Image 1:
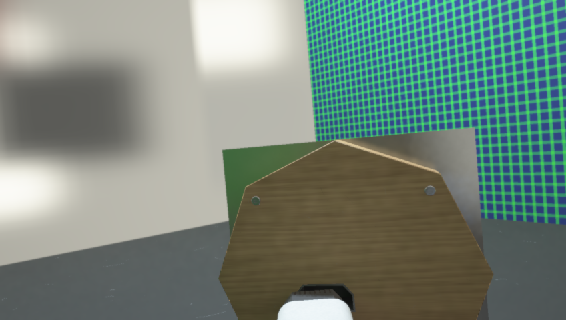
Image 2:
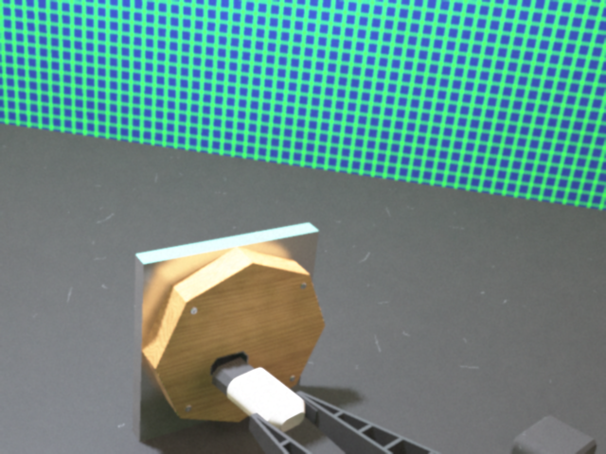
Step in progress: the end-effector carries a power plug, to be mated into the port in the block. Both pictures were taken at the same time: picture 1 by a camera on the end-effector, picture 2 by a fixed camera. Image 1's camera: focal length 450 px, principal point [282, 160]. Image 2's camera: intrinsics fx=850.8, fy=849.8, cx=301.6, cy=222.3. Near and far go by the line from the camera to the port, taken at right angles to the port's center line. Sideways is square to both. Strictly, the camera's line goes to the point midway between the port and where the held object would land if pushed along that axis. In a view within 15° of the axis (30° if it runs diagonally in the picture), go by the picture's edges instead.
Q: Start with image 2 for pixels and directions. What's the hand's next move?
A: Swing the power plug's back end 9° left and 7° toward the camera, pivoting on its tip. Move the power plug 3 mm right and 2 mm away from the camera. Then slide it straight in.
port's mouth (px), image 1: [324, 297]
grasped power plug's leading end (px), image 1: [313, 302]
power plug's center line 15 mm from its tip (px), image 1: [314, 316]
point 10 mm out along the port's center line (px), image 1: [320, 306]
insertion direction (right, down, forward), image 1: [0.23, -0.05, 0.97]
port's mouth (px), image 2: [229, 362]
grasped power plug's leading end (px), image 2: [228, 369]
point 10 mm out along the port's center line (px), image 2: [237, 371]
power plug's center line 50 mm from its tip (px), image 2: [284, 414]
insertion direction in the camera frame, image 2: [-0.52, -0.42, 0.74]
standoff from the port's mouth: 5 mm
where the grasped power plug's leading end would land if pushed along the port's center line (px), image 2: [224, 364]
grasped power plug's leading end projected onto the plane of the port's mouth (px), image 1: [315, 298]
